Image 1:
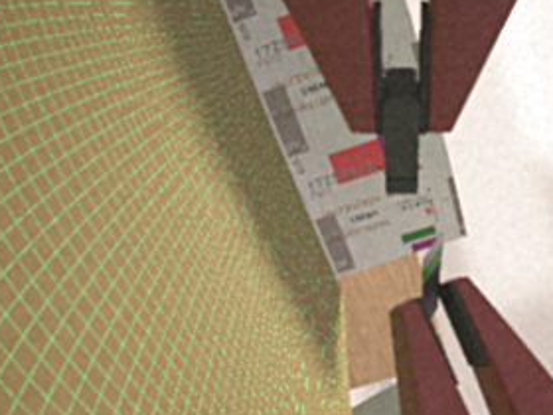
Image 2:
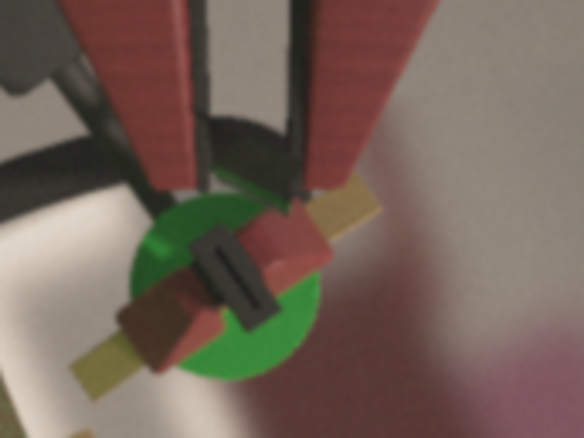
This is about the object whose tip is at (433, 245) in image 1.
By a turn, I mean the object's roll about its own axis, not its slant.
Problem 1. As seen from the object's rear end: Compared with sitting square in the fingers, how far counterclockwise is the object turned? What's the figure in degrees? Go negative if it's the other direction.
-28.5
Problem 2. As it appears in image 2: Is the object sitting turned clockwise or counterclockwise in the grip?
Clockwise
